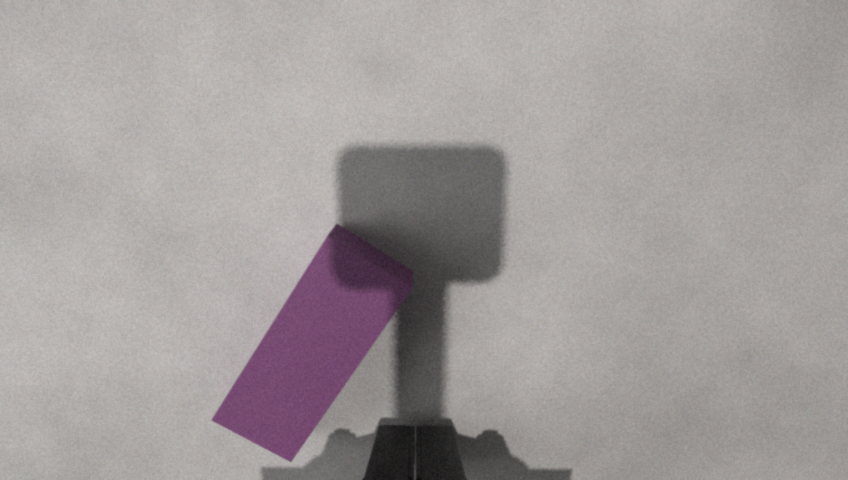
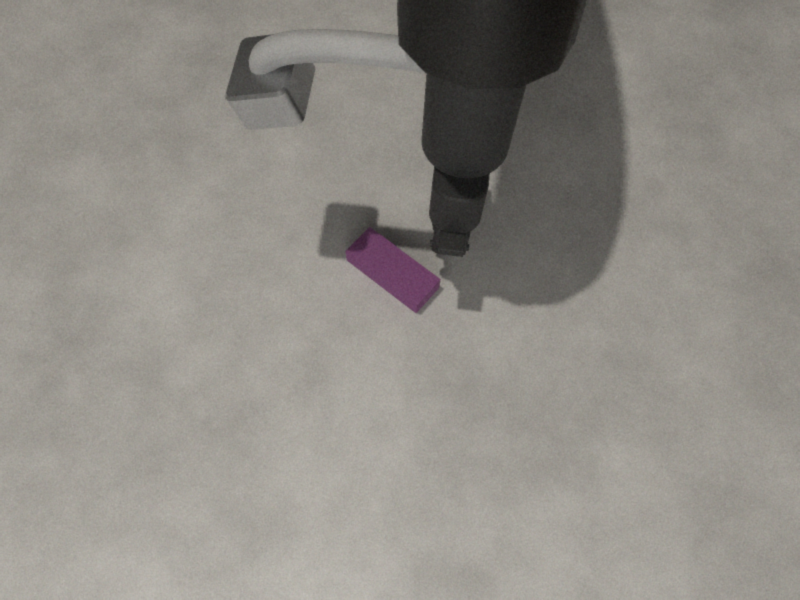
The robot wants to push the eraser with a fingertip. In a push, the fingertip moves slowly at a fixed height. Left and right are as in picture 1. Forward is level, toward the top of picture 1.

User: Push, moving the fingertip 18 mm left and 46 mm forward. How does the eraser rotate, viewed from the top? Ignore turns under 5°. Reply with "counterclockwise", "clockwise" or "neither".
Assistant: counterclockwise

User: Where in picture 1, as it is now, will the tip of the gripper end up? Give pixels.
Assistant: (345, 299)

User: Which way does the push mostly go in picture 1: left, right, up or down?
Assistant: up
